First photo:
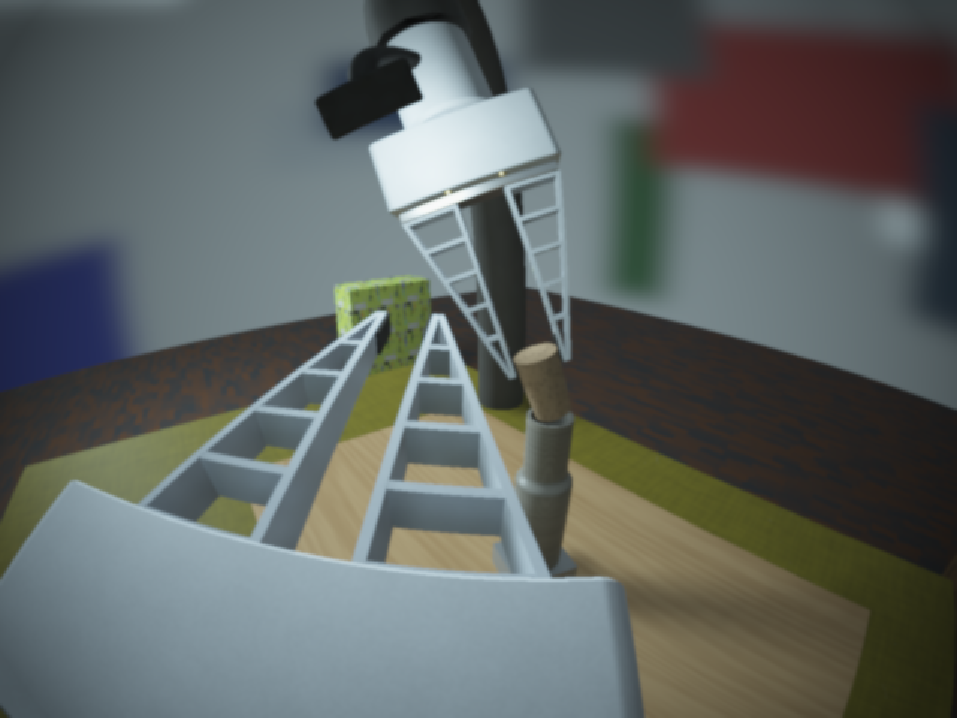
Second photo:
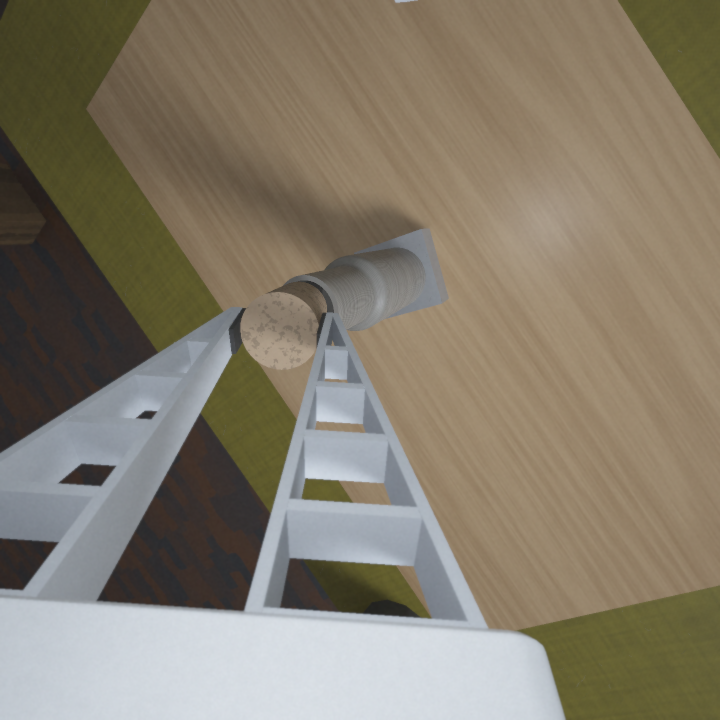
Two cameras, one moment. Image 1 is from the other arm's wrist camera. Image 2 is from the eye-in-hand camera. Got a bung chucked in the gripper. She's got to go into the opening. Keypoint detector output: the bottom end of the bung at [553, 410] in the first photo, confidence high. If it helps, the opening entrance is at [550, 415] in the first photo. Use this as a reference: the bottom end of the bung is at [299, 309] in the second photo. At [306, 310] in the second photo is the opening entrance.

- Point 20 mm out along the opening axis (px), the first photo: [553, 388]
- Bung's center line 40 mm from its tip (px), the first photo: [536, 357]
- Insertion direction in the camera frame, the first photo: [-0.01, 0.94, 0.34]
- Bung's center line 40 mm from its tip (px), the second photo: [281, 330]
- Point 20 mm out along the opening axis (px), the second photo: [283, 319]
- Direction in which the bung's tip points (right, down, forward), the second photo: [0.03, -0.29, 0.96]
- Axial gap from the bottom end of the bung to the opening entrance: 4.4 mm
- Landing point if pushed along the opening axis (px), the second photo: [304, 307]
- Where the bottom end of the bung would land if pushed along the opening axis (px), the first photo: [552, 416]
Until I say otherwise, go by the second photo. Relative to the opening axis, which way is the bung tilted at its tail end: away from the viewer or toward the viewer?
Toward
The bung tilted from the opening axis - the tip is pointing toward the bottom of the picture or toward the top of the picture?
Up
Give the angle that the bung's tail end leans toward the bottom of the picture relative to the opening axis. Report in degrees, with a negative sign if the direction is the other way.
7
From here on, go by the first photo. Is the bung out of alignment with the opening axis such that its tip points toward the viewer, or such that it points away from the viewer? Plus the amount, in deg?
Away, 5°
